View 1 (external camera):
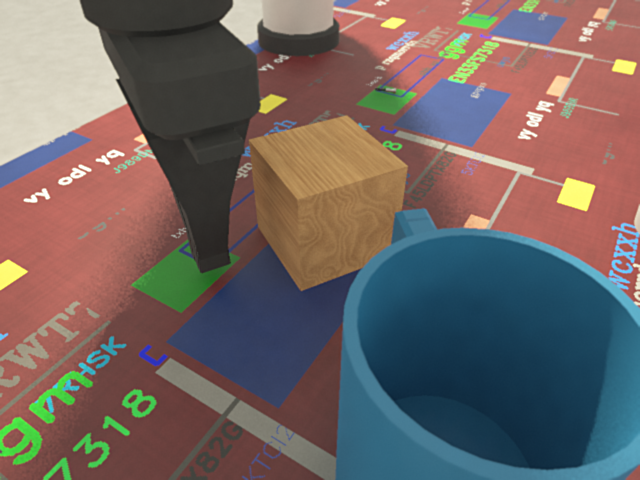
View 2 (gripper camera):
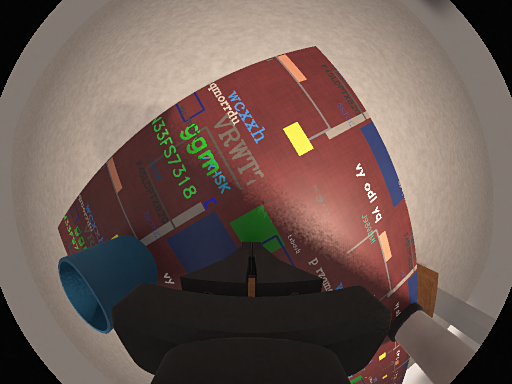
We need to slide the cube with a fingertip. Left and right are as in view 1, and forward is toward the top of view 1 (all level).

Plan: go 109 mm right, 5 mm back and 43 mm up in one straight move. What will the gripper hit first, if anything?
The cube
